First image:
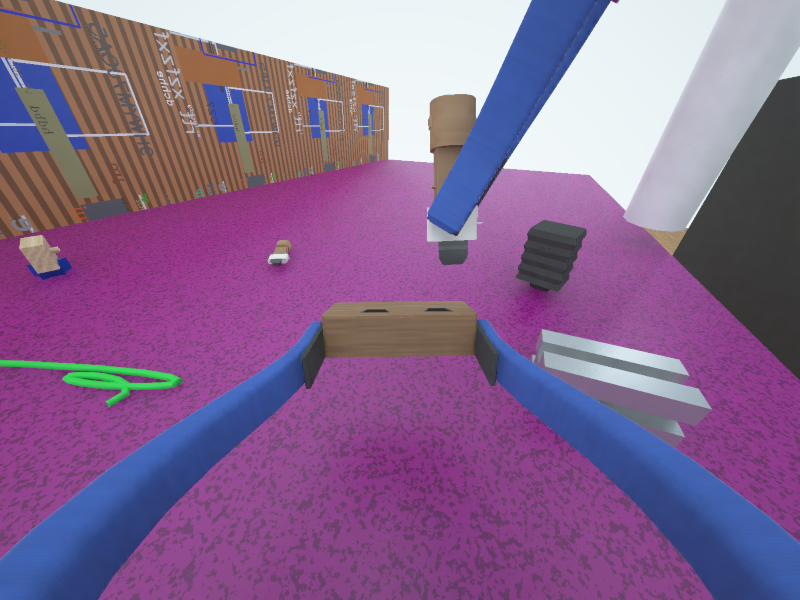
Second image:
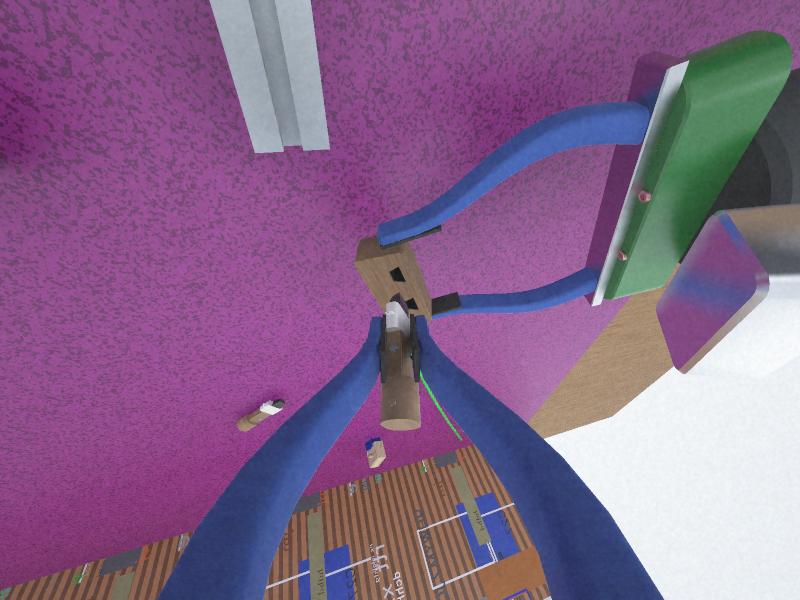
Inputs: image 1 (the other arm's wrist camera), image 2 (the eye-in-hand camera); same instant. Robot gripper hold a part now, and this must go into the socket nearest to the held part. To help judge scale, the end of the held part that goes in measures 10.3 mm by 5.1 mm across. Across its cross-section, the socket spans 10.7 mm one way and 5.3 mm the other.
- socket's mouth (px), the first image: (437, 309)
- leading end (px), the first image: (451, 264)
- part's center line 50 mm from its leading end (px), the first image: (452, 107)
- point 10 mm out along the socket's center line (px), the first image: (437, 284)
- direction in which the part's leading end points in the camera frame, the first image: [0.04, 0.97, 0.25]
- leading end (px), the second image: (398, 297)
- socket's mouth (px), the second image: (396, 275)
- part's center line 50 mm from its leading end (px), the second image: (400, 420)
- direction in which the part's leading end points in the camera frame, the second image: [-0.02, -0.79, 0.61]
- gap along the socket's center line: 17.8 mm
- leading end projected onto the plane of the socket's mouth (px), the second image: (400, 268)
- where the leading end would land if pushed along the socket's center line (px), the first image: (450, 311)

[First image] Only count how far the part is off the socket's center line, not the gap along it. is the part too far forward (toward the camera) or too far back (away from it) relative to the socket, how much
too far forward, 2.6 mm

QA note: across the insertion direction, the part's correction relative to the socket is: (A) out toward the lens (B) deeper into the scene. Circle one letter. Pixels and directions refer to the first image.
B

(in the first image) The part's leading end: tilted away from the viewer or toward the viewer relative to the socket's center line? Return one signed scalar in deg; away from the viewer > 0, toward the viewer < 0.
+4

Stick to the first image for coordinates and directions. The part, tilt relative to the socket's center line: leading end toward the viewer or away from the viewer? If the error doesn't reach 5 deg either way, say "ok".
ok

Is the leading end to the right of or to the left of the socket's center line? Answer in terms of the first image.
right

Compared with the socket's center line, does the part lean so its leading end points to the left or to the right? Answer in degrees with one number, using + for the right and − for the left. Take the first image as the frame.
+1
